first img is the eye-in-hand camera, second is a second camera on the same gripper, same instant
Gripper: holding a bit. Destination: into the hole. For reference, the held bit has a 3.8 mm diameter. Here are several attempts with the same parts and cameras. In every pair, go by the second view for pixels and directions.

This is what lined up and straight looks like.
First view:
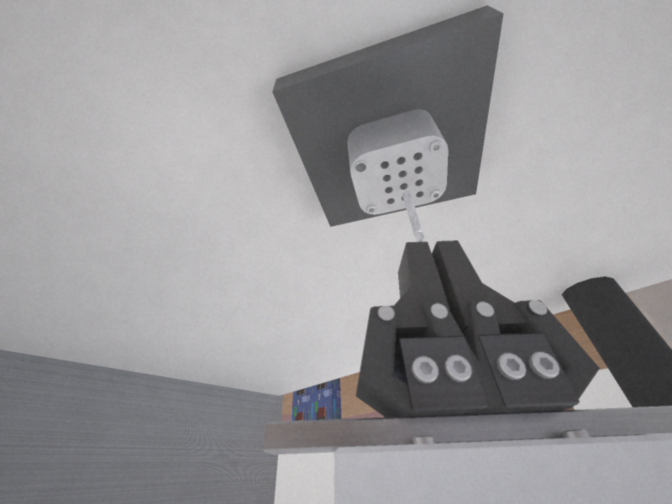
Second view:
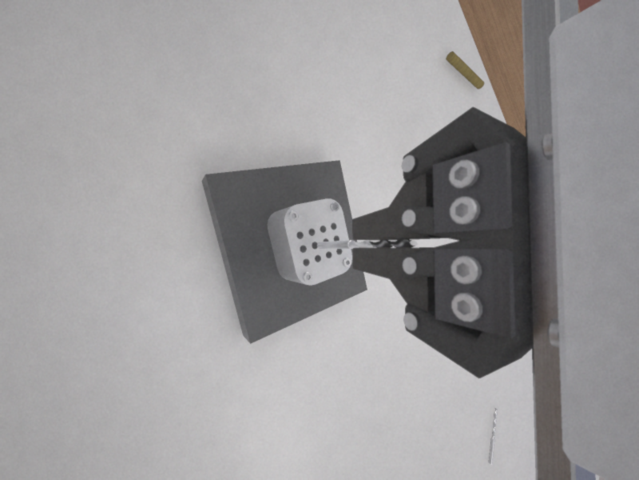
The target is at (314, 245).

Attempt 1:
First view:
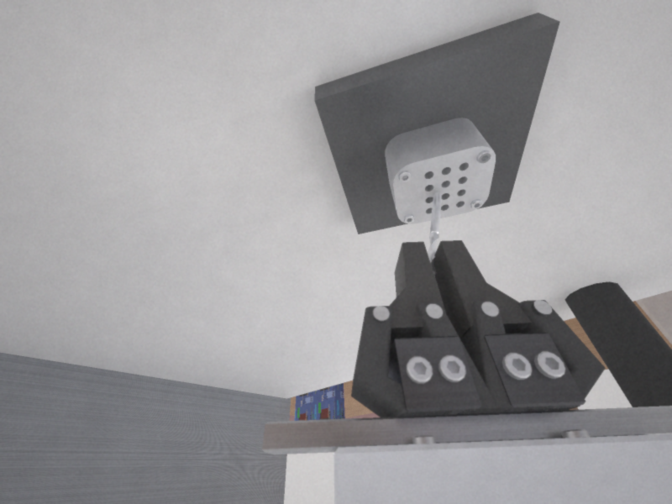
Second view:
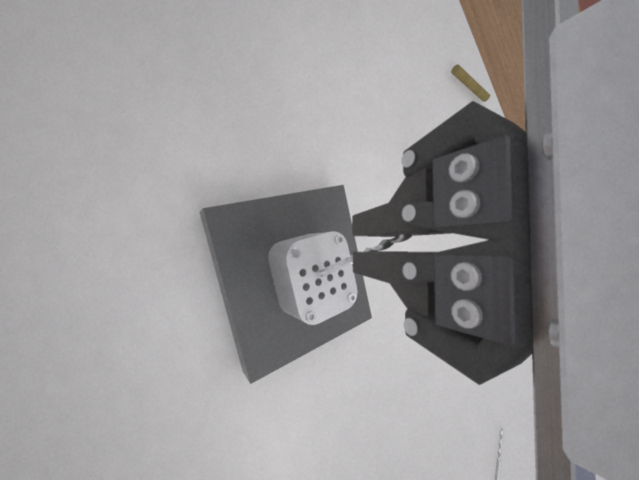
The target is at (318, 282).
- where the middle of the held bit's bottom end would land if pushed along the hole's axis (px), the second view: (321, 273)

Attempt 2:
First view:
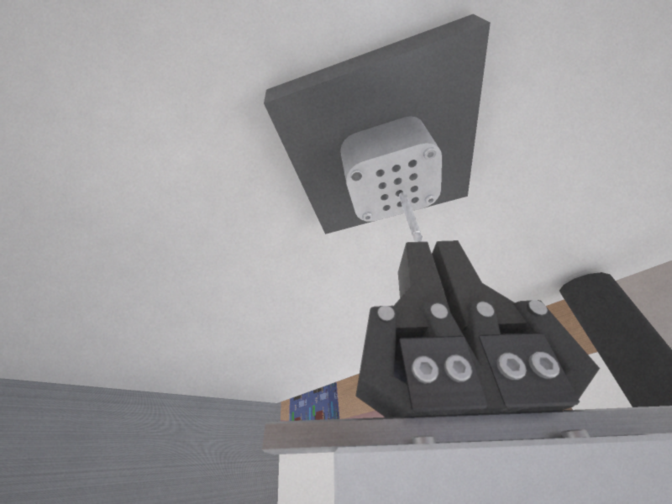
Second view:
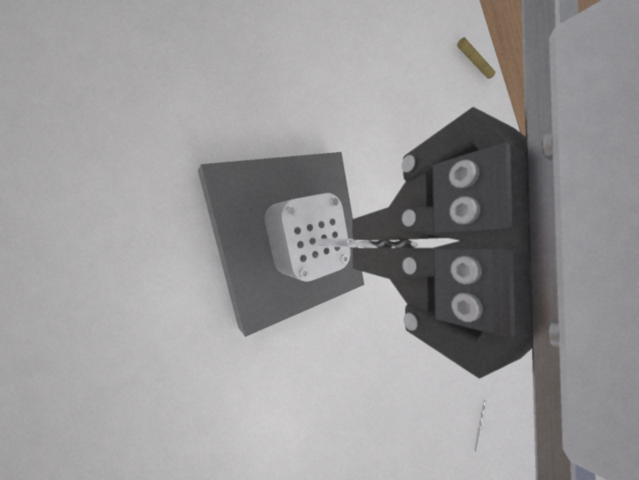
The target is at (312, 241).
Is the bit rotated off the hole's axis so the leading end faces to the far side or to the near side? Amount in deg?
near side, 1°
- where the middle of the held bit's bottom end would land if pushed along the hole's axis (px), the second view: (315, 242)

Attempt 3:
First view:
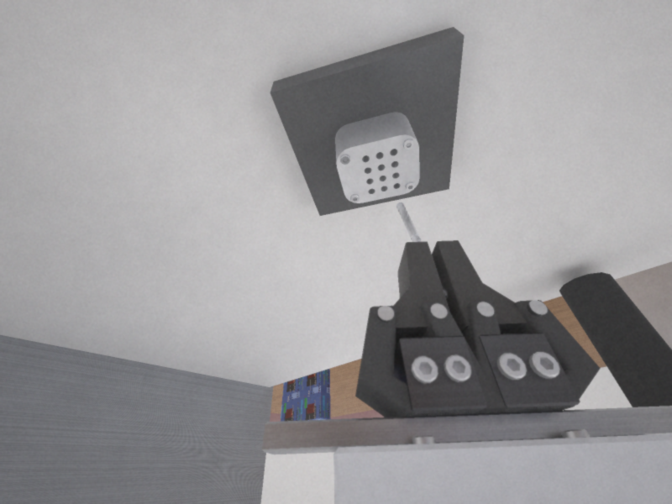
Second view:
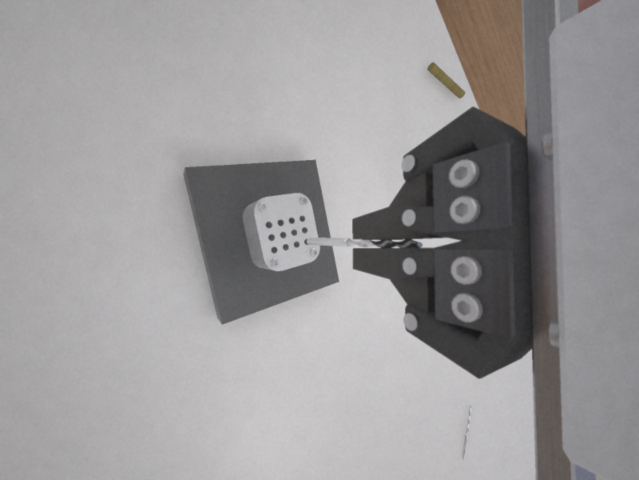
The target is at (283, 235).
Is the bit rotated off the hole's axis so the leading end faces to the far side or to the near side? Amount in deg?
near side, 10°
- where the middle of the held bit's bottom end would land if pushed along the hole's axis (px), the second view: (287, 242)

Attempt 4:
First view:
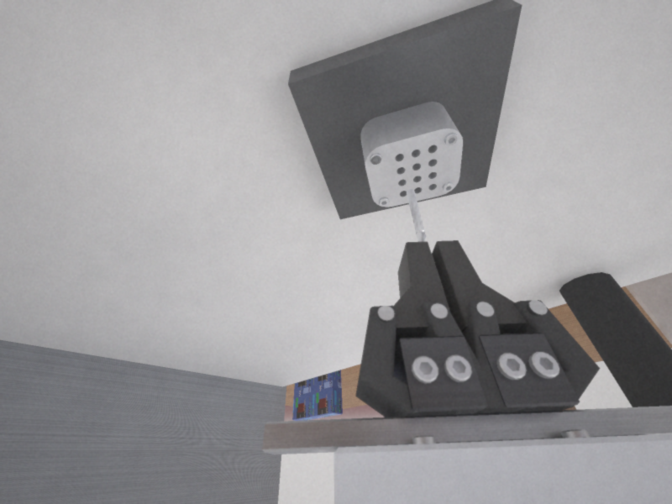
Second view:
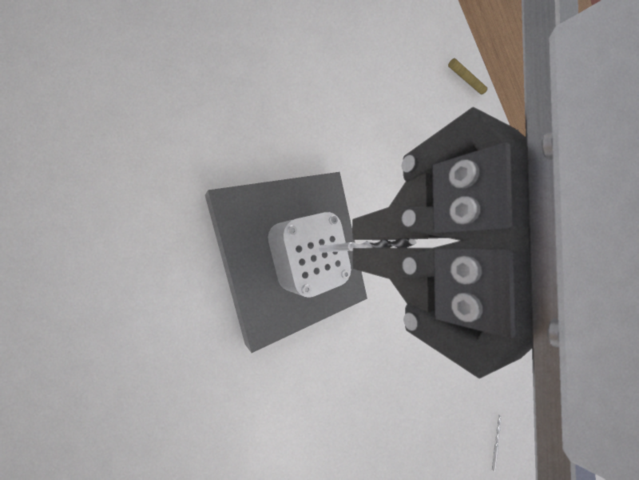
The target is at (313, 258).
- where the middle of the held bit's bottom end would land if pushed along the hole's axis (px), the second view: (313, 248)
